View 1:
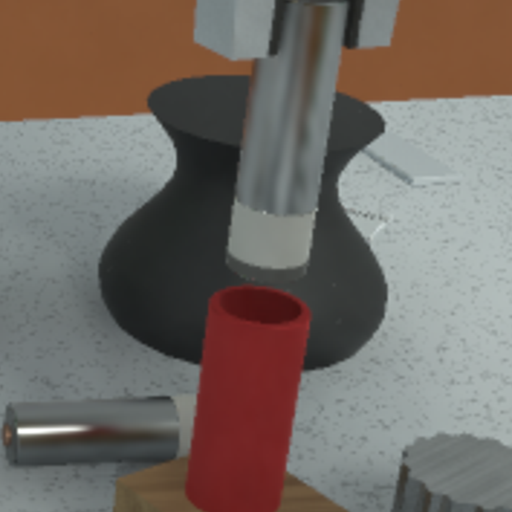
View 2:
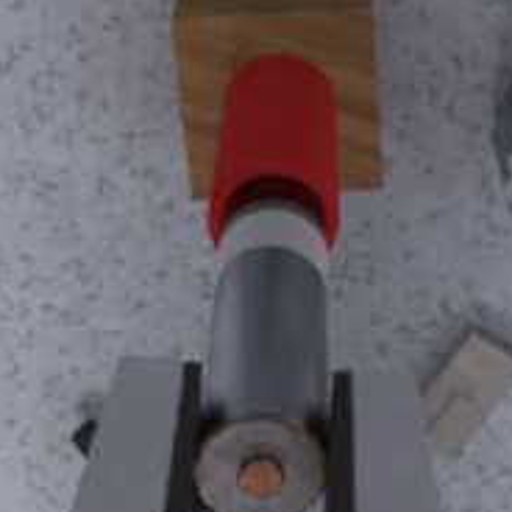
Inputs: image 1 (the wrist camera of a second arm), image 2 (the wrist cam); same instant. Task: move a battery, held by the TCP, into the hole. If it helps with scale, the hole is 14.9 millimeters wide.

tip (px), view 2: (273, 247)
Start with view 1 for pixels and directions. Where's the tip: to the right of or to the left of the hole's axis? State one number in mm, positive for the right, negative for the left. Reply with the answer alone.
0
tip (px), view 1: (265, 267)
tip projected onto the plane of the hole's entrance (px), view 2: (274, 221)
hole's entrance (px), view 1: (260, 305)
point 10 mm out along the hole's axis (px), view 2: (271, 258)
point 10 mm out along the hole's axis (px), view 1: (267, 255)
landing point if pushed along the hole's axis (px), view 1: (260, 305)
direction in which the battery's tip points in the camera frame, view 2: [-0.05, -0.39, 0.92]
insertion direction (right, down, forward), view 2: [-0.05, -0.40, 0.92]
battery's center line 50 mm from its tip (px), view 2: (261, 472)
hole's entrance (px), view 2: (273, 223)
